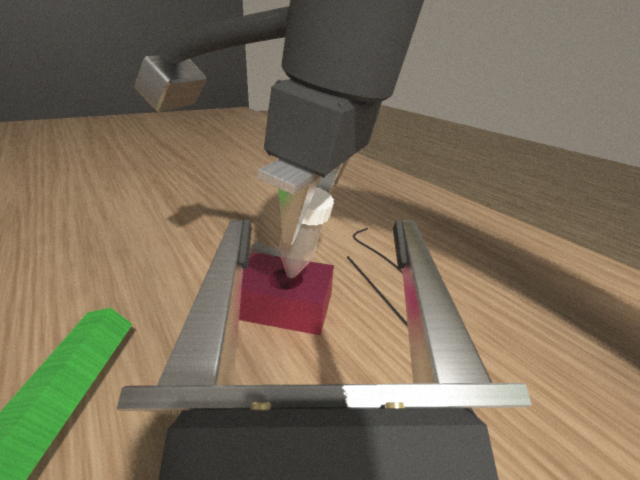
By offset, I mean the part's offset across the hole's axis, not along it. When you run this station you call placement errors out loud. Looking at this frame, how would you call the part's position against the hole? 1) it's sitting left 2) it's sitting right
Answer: 2
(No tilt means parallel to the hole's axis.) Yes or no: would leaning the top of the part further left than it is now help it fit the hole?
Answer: yes
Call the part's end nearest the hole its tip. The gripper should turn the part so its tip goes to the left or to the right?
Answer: So the tip goes to the right.
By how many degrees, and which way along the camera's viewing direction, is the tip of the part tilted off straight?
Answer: 6° away from the camera
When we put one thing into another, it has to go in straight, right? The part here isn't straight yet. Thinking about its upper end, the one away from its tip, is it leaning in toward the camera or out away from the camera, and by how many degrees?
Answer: In toward the camera, 6 degrees.
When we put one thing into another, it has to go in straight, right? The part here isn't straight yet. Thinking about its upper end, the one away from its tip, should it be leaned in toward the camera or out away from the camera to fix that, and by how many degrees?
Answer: Out away from the camera, 6 degrees.
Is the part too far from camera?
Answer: No
